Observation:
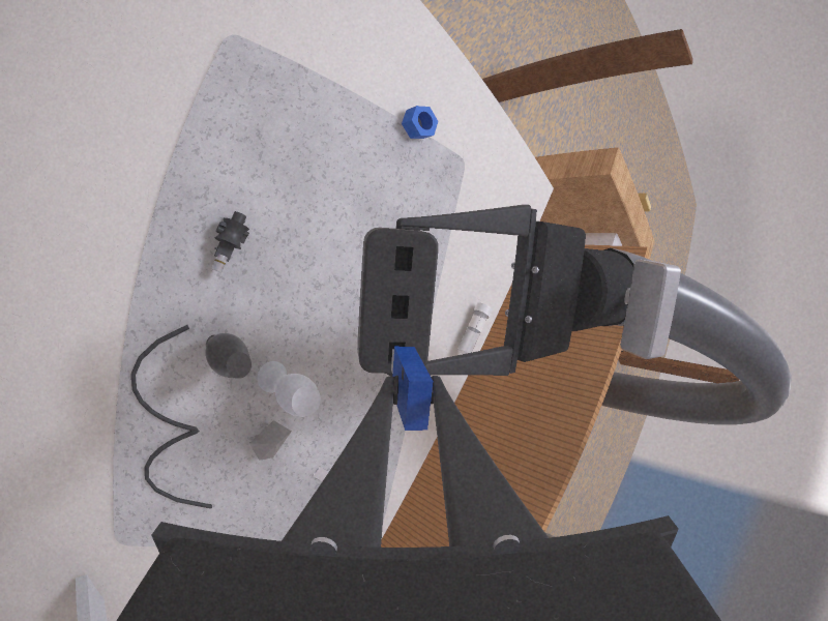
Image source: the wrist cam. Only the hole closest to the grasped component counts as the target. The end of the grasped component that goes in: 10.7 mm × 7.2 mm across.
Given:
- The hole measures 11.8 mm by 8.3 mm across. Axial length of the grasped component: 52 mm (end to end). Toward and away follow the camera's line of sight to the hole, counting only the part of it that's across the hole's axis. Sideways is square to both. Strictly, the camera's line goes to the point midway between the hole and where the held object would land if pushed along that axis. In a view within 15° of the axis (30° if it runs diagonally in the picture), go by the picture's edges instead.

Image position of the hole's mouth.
(396, 353)
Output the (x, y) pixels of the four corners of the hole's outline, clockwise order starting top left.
(389, 341), (405, 342), (403, 364), (387, 363)
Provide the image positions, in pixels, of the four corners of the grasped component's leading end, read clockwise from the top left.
(392, 349), (406, 349), (404, 367), (391, 367)
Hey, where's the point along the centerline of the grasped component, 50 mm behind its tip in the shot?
(417, 404)
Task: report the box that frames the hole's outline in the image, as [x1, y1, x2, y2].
[387, 341, 405, 364]
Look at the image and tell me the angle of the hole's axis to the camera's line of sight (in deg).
21 degrees
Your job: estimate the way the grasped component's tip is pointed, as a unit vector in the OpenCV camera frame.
[-0.18, -0.24, 0.95]
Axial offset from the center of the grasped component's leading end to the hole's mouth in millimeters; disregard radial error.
8 mm
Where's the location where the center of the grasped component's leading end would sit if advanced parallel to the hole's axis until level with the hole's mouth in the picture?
(396, 353)
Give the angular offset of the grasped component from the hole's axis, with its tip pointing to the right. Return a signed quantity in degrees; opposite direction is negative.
0
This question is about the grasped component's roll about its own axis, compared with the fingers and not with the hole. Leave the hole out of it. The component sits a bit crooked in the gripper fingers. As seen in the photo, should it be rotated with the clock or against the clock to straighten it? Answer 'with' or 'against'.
against
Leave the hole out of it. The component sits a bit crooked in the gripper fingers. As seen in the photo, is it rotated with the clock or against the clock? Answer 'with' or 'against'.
with
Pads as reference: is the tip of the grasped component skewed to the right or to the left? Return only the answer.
left
